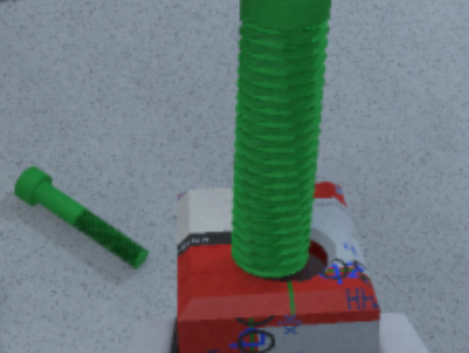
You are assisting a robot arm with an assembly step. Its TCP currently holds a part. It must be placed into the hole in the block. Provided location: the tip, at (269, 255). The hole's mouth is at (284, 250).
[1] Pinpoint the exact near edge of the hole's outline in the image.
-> (284, 276)
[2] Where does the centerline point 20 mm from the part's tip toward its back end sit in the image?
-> (278, 115)
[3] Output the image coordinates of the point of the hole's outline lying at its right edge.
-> (328, 250)
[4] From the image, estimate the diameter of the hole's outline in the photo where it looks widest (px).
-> 88
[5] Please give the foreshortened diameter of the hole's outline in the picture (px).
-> 49
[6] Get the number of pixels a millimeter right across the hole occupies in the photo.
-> 7.7
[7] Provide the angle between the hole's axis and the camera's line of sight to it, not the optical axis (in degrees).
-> 56
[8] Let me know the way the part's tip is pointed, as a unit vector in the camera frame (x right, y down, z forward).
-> [-0.01, 0.86, 0.51]
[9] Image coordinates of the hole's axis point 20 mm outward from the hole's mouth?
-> (282, 110)
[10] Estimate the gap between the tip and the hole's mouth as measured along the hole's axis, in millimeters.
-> 2
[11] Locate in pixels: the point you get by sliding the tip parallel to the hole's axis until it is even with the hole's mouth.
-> (269, 266)
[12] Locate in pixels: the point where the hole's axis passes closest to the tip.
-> (283, 239)
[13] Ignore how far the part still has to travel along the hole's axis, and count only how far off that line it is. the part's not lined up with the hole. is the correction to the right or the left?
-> to the right
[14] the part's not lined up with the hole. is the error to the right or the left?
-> to the left
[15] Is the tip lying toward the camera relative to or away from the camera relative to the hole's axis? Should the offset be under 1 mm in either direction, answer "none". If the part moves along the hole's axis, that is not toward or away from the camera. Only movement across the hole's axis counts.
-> toward
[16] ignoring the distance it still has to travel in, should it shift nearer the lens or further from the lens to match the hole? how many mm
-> further from the lens, 4 mm
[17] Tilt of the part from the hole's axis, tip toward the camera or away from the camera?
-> away
